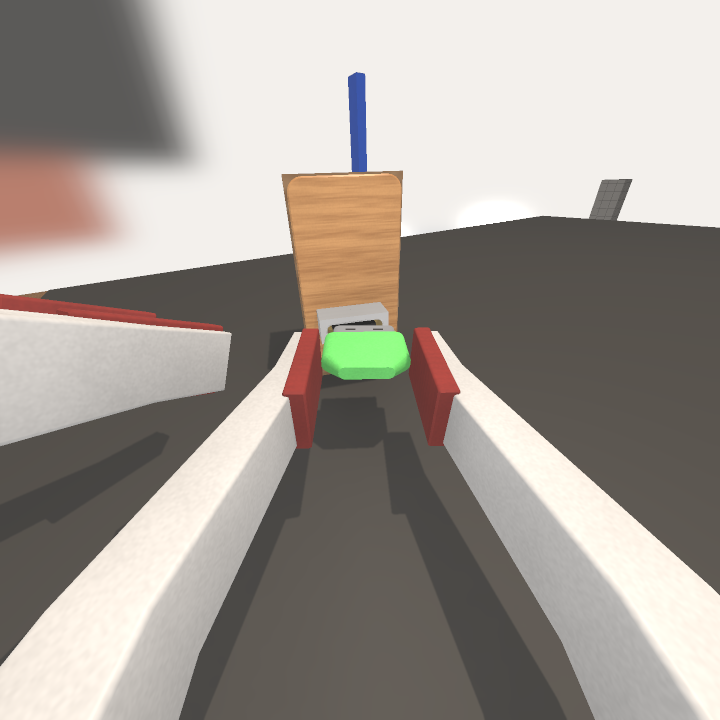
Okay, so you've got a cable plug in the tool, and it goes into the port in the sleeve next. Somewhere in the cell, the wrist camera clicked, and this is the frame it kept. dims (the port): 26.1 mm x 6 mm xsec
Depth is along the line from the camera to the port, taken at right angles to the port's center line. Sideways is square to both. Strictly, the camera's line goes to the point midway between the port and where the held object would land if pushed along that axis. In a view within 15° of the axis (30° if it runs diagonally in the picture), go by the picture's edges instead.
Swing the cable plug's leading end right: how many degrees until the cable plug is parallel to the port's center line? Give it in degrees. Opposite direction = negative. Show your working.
Leading end at (363, 331)
30 mm back along its center line: (366, 372)
If it were straight, that would be at (385, 368)
The difference has a component of 17.7 px left
At about 2.97 px/mm, that's 17.7 / 2.97 = 6.0 mm
Its rear end leans asin(6.0 / 30) = 12° that way, so its leading end points right
Answer: -12

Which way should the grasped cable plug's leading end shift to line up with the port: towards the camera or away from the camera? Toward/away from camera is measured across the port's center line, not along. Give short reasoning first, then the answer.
Leading end at (363, 331), port at (355, 328)
Gap along the axis ≈ 11.7 mm
Pushed straight in, it lands at (357, 320)
Its miss has a component of 5.8 px towards the camera
Scale that way ≈ 1.94 px/mm
Offset = 5.8 / 1.94 = 3.0 mm
Answer: Away

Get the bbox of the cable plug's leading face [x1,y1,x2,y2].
[333, 325, 394, 336]

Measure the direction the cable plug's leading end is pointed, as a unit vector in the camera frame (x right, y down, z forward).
[-0.03, -0.54, 0.84]
